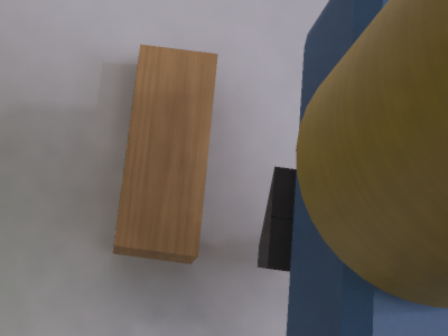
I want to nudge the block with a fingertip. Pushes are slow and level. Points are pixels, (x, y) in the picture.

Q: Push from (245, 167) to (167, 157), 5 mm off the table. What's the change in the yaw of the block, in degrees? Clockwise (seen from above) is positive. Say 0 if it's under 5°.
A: 0
